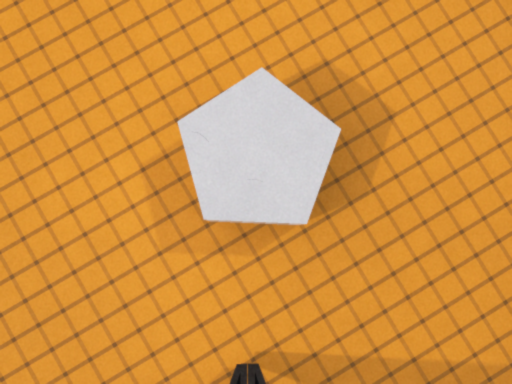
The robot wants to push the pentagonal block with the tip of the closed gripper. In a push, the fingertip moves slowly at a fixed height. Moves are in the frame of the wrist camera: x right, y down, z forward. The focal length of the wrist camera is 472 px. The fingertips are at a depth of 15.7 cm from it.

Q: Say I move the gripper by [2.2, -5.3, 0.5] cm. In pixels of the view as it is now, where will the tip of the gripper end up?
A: [310, 209]

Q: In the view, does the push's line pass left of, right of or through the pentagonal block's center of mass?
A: Right of it

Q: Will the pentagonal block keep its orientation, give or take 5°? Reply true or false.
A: false
